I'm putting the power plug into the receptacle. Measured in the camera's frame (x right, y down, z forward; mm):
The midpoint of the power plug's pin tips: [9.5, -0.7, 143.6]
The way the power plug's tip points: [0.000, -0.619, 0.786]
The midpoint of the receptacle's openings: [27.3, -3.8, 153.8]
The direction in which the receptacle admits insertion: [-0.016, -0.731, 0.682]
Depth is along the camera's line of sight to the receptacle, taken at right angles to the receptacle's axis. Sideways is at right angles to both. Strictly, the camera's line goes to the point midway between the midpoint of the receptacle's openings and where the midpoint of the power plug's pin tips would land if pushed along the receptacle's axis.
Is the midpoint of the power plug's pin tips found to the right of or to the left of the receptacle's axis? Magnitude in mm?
16.6 mm left
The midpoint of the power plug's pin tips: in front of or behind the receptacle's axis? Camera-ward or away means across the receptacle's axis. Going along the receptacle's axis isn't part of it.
in front
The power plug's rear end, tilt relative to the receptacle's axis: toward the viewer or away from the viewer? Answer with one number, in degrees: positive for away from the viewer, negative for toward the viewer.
-9
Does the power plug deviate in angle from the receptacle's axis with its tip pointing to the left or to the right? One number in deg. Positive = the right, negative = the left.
-1
